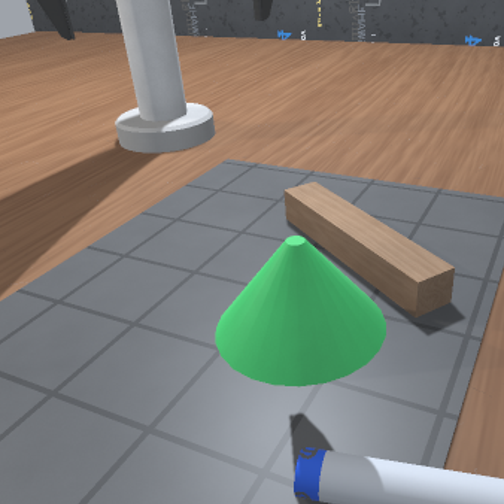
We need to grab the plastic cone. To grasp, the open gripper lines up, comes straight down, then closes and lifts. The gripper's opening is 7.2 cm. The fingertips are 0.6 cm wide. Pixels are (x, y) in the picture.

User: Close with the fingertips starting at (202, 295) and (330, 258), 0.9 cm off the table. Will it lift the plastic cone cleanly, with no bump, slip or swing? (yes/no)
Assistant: no
